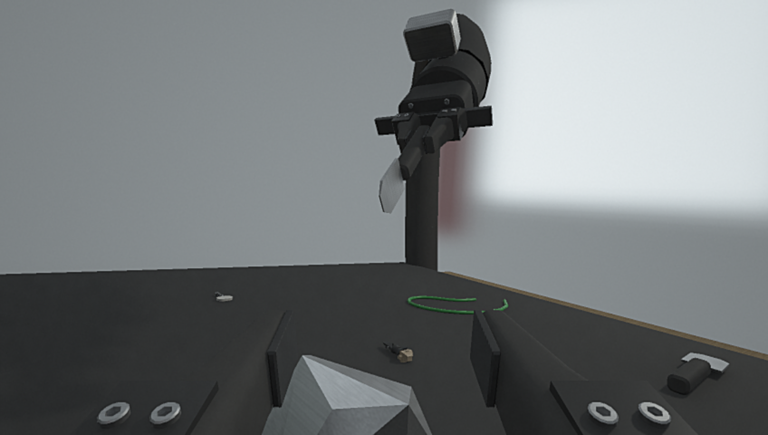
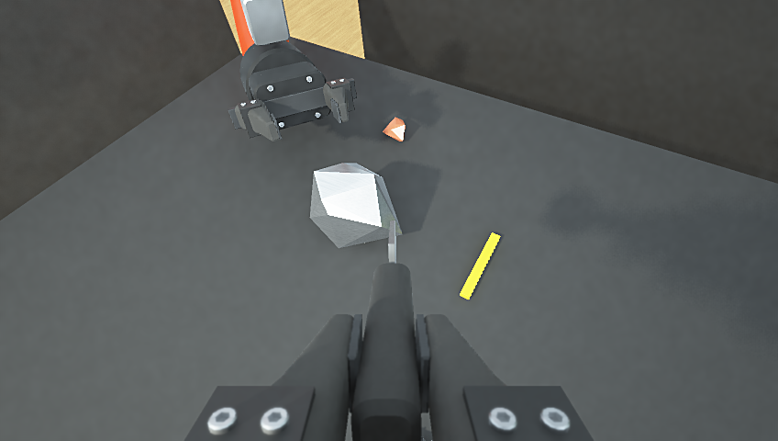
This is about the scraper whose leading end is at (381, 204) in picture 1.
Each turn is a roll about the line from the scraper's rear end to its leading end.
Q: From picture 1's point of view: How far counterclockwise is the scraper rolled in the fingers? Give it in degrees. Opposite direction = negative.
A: -2
